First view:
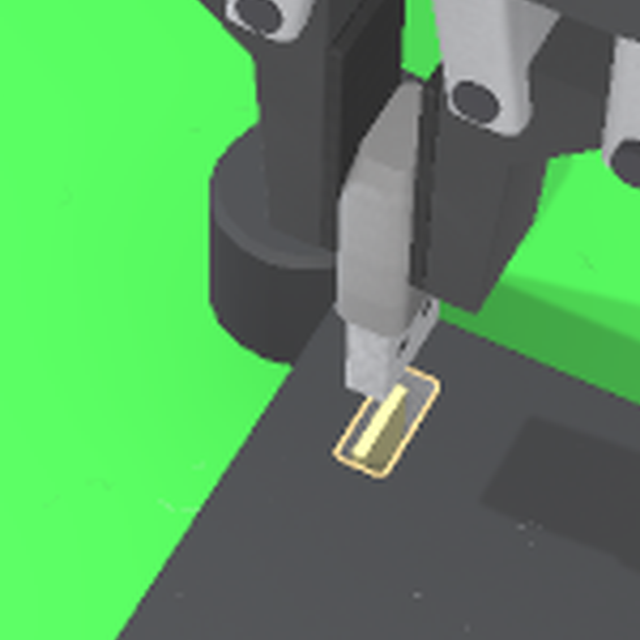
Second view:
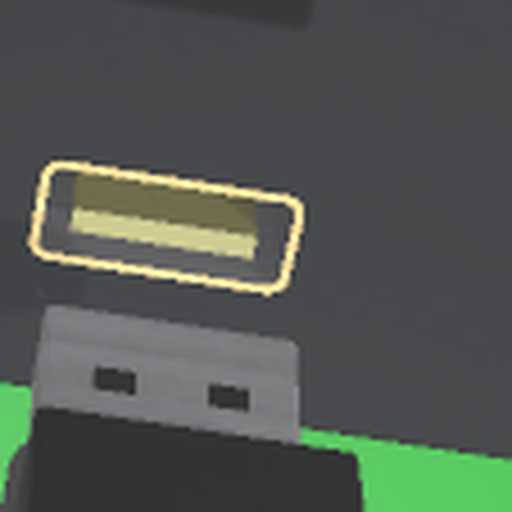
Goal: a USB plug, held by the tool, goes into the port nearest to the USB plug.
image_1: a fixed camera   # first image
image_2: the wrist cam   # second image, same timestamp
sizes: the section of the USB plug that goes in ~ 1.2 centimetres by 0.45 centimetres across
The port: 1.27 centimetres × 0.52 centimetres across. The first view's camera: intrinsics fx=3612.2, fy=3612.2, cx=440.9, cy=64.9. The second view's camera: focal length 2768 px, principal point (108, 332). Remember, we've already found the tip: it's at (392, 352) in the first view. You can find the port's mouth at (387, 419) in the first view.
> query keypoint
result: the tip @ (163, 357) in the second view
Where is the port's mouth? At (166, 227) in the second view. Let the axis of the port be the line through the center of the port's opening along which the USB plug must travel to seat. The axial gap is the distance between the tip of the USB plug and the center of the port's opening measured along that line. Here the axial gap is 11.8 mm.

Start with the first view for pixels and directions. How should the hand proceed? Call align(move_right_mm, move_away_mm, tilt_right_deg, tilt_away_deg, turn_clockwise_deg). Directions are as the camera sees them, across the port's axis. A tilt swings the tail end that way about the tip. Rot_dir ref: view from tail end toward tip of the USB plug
align(0.0, 0.0, 0, 0, 0)
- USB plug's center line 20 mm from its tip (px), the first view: (399, 230)
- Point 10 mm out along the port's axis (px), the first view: (391, 362)
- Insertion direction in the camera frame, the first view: [-0.05, 0.64, 0.76]
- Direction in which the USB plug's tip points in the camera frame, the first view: [-0.05, 0.64, 0.77]
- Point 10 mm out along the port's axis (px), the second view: (164, 336)
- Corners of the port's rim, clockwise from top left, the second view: (52, 166), (297, 204), (277, 287), (36, 250)
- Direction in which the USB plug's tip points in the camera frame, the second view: [0.03, -0.56, 0.83]
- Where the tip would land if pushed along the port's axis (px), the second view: (166, 227)
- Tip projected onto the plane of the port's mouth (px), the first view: (387, 419)
